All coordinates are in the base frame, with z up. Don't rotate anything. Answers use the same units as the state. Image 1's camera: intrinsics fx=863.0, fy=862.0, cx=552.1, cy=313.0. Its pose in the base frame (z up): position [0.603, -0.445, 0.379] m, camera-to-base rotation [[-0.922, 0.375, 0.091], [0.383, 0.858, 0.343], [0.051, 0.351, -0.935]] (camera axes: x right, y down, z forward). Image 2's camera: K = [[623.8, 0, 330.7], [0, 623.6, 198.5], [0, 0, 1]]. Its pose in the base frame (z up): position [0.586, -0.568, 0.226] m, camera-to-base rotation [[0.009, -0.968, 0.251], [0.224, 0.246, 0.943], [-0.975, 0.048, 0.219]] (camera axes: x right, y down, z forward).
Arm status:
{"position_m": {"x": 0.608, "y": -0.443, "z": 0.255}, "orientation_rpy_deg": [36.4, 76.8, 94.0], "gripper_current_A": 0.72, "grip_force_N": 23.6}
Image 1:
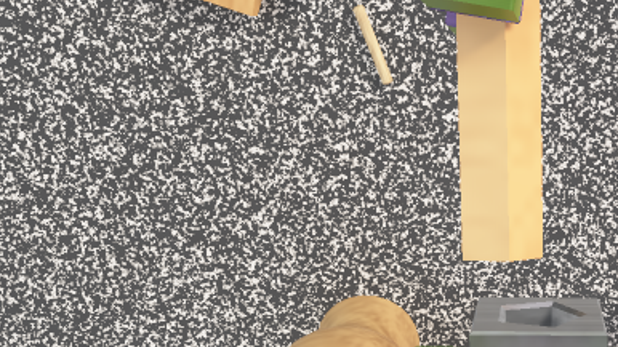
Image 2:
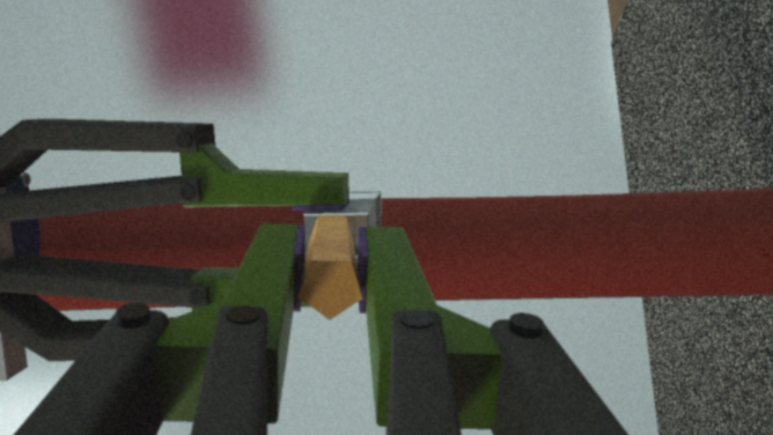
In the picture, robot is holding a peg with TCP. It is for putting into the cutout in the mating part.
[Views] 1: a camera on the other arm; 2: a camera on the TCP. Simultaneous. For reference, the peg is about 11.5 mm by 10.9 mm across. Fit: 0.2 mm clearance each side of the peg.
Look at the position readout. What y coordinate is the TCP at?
-0.443

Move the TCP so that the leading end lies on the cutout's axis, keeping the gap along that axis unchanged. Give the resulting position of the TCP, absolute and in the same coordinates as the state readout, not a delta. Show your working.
Now at {"x": 0.608, "y": -0.443, "z": 0.255}
Move by {"x": -0.005, "y": 0.002, "z": 0.000}
x: 0.608 - 0.005 = 0.603
y: -0.443 + 0.002 = -0.441
z: 0.255 + 0.000 = 0.255
Answer: {"x": 0.603, "y": -0.441, "z": 0.255}
